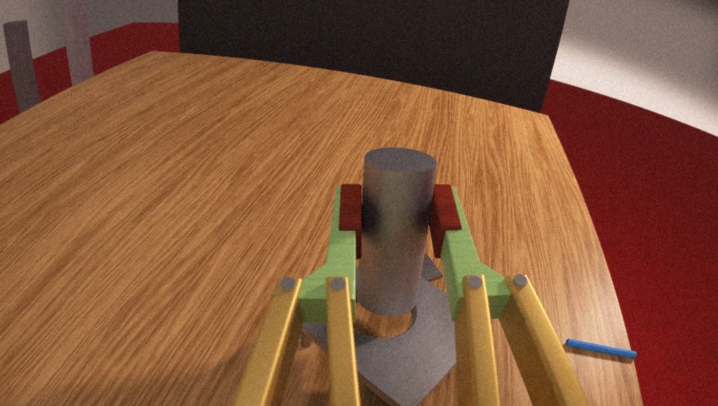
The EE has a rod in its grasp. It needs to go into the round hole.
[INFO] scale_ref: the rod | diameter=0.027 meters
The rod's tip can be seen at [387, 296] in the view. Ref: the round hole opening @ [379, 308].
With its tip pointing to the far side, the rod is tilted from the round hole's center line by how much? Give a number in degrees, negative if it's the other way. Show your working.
Tip at [387, 296]
50 mm back along its center line: [397, 193]
If it were straight, that would be at [406, 204]
The difference has a component of 10.1 px to the far side
At about 1.45 px/mm, that's 10.1 / 1.45 = 7.0 mm
Its top leans asin(7.0 / 50) = 8° that way, so its tip points to the near side
So: -8
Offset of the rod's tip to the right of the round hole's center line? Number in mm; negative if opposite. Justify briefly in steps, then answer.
Tip at [387, 296], round hole at [379, 308]
Gap along the axis ≈ 8.2 mm
Pushed straight in, it lands at [384, 307]
Its miss has a component of 4.8 px right
Scale that way ≈ 2.19 px/mm
Offset = 4.8 / 2.19 = 2.2 mm
So: 2.2
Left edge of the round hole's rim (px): [344, 300]
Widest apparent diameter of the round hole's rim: 71 px
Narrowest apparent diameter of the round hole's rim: 53 px
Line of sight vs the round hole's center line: 41 deg
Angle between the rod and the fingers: 106 deg
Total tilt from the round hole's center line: 9 deg
